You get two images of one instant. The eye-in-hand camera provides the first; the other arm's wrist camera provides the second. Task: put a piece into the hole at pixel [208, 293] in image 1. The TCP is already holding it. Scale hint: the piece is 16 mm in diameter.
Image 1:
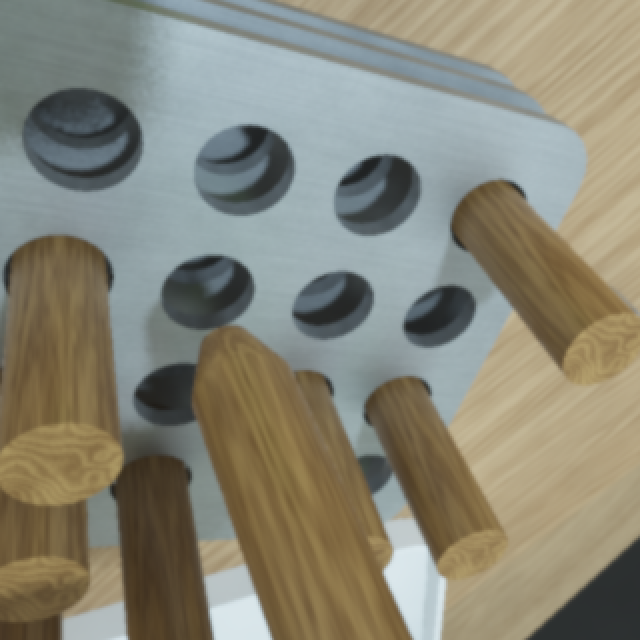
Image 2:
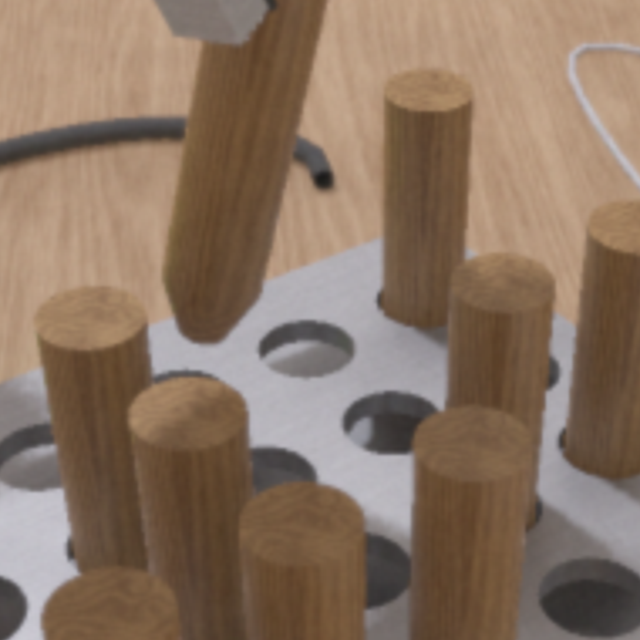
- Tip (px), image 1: (224, 342)
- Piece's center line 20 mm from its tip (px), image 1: (265, 444)
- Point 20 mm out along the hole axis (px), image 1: (226, 359)
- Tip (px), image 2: (202, 329)
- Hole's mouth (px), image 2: (264, 480)
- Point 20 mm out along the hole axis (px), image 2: (258, 386)
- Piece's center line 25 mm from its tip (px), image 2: (228, 199)
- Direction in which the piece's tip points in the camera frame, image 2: [-0.26, 0.69, 0.68]
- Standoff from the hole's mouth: 27.4 mm
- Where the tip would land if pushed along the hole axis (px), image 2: (213, 459)
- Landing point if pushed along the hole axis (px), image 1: (199, 250)
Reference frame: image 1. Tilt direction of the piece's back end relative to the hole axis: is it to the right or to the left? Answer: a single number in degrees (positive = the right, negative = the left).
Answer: 5
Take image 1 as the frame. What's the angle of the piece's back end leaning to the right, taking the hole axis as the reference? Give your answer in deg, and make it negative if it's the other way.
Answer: 5
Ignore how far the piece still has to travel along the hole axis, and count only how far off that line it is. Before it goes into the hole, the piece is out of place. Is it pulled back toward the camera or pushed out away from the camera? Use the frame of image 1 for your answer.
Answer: Pulled back
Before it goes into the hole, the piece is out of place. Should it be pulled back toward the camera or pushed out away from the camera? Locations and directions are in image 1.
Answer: Pushed out
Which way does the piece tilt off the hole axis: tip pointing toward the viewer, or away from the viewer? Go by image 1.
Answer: Toward
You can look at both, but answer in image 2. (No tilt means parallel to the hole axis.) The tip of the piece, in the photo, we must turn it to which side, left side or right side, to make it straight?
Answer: right
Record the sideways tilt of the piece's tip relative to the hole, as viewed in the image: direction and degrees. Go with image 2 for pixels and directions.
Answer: Left, 13°
